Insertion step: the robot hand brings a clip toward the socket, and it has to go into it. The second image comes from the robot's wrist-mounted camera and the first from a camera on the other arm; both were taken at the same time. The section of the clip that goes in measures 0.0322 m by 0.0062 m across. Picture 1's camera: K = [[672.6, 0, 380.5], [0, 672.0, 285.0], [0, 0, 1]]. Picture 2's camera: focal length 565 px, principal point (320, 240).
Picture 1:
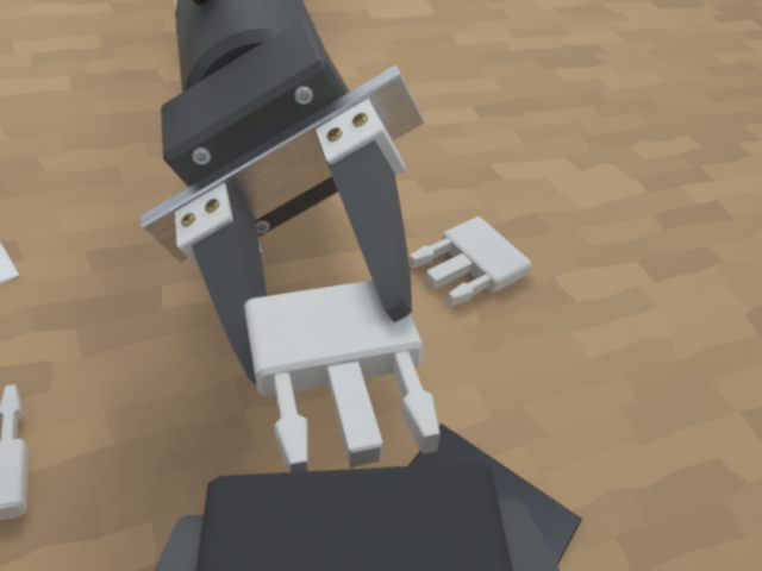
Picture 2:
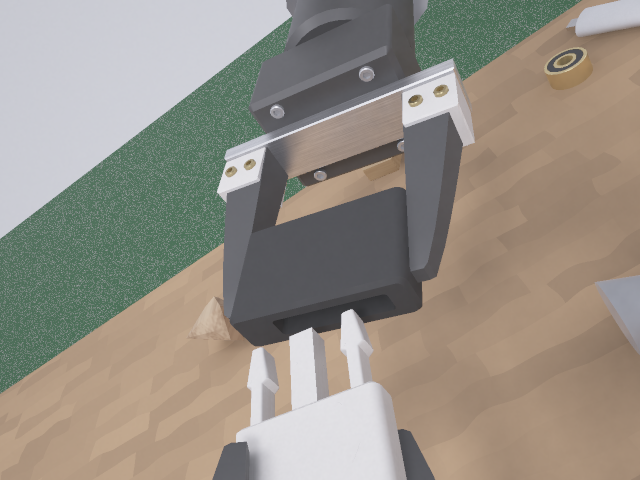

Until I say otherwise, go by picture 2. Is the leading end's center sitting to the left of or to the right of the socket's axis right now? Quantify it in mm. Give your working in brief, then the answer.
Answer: Leading end at (306, 337), socket at (332, 315)
Gap along the axis ≈ 5.6 mm
Pushed straight in, it lands at (309, 318)
Its miss has a component of 22.4 px left
Scale that way ≈ 3.92 px/mm
Offset = 22.4 / 3.92 = 5.7 mm
=> left, 5.7 mm

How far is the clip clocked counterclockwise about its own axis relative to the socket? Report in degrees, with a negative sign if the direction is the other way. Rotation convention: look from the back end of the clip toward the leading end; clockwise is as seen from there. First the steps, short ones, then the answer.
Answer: Across its leading end, its midline runs from (258, 357) to (358, 315)
Matched to the socket, that would run from (257, 356) to (358, 316)
So it's rolled about 1° counterclockwise
=> 1

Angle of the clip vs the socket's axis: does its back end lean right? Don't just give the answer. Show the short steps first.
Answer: Leading end at (306, 337)
30 mm back along its center line: (313, 449)
If it were straight, that would be at (291, 455)
The difference has a component of 21.6 px right
At about 4.71 px/mm, that's 21.6 / 4.71 = 4.6 mm
Its back end leans asin(4.6 / 30) = 9° that way, so its leading end points left
=> yes

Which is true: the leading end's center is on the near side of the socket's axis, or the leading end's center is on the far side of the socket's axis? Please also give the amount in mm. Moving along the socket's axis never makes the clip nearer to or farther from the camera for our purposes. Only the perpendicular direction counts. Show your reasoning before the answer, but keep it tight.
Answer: Picture 2: leading end at (306, 337), socket at (332, 315)
Picture 1: leading end at (366, 457), socket at (334, 487)
Let g be the gap along the axis, d the offset away from picture 2's camera, and s the offset to the right in picture 2
s ≈ -5.7 mm
In picture 2 it looks 5.9 mm out along the axis: 0.82 g + 0.57 d + 0.01 s = 5.9
In picture 1 it looks 5.4 mm out along the axis: 0.86 g - 0.42 d - 0.28 s = 5.4
Solving: g = 5.6 mm, d = 2.4 mm
=> far side, 2.4 mm

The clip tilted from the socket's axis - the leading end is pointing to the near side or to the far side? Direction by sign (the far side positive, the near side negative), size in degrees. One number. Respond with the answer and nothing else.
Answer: 6

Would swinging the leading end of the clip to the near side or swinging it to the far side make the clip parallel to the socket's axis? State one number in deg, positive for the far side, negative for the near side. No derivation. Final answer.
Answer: -6

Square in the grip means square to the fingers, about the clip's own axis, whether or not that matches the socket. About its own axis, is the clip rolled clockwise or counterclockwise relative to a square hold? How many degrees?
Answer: counterclockwise, 28°
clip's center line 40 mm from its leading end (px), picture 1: (325, 311)
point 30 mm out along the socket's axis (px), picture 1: (332, 364)
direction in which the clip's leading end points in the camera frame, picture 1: [0.25, 0.67, -0.70]
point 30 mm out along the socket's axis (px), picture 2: (321, 429)
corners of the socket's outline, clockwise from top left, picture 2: (270, 321), (386, 293), (397, 309), (284, 335)
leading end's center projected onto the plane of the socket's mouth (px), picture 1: (367, 483)

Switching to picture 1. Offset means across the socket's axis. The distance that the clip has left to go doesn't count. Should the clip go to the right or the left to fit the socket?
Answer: It should go to the left.

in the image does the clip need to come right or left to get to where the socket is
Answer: left
